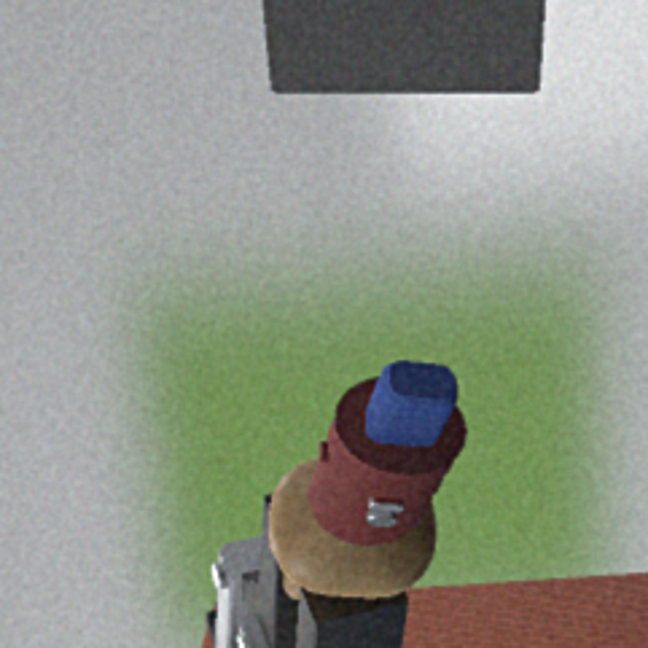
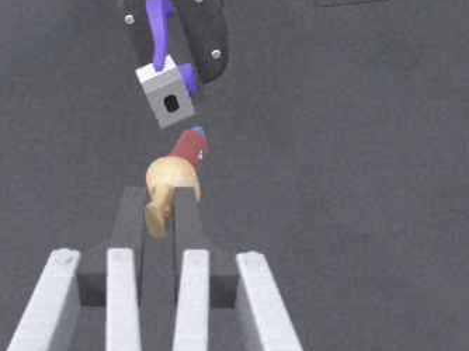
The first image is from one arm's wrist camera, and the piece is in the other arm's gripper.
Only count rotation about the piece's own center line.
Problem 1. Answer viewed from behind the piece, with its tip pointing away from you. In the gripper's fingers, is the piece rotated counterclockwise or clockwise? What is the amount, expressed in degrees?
counterclockwise, 17 deg

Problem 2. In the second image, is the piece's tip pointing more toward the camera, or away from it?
away
